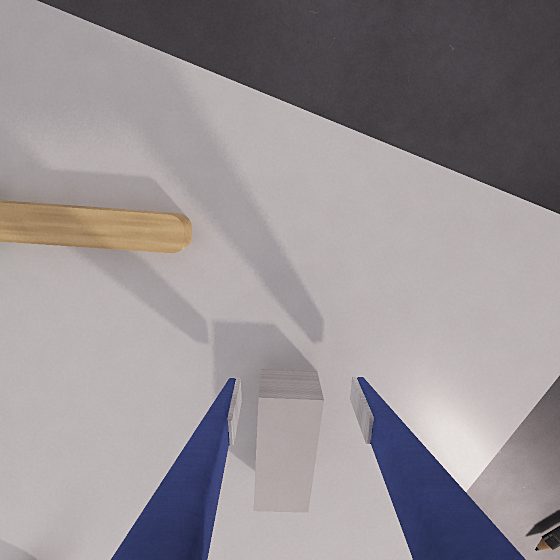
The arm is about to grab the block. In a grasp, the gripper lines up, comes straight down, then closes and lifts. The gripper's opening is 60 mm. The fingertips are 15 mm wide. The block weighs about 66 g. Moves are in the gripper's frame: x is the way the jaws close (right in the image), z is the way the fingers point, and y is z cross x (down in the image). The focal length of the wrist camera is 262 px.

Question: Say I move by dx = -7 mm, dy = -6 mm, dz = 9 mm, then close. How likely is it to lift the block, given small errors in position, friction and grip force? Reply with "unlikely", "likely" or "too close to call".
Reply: too close to call
